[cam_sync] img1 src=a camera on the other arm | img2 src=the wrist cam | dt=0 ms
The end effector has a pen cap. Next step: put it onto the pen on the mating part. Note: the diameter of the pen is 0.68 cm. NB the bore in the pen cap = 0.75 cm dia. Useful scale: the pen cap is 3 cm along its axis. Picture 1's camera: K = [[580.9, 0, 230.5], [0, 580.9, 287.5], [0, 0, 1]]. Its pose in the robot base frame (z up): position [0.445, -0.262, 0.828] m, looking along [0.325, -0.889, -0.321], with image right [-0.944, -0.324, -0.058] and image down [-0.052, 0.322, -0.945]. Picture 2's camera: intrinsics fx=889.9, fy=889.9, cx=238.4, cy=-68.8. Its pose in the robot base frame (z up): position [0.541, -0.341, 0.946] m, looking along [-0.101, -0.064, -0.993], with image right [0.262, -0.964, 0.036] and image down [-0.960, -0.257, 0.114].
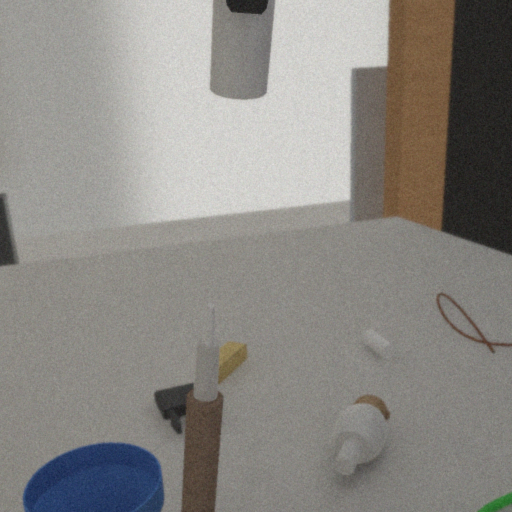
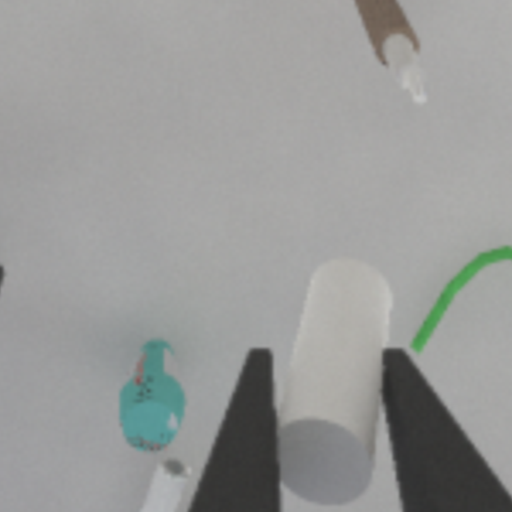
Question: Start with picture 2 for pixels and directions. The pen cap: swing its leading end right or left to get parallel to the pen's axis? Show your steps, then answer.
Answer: Leading end at (350, 292)
20 mm back along its center line: (331, 396)
If it were straight, that would be at (370, 398)
The difference has a component of 36.0 px left
At about 8.28 px/mm, that's 36.0 / 8.28 = 4.3 mm
Its rear end leans asin(4.3 / 20) = 12° that way, so its leading end points right
Answer: Left
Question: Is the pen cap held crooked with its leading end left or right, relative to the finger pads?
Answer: Right
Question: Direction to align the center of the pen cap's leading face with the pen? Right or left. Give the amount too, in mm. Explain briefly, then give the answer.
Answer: Leading end at (350, 292), pen at (421, 99)
Gap along the axis ≈ 55.3 mm
Pushed straight on, it lands at (316, 118)
Its miss has a component of 104.9 px left
Scale that way ≈ 4.98 px/mm
Offset = 104.9 / 4.98 = 21.1 mm
Answer: Right, 21.1 mm
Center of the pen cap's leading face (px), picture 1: (238, 91)
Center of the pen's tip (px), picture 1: (211, 305)
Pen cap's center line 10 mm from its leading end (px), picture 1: (241, 37)
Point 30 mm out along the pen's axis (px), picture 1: (217, 194)
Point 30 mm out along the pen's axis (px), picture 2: (456, 175)
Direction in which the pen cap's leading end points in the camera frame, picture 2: [0.23, -0.24, 0.94]
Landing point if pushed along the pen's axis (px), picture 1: (220, 341)
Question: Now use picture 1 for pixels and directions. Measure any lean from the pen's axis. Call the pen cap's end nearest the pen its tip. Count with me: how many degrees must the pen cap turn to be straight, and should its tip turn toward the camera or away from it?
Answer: 13 degrees, toward the camera.
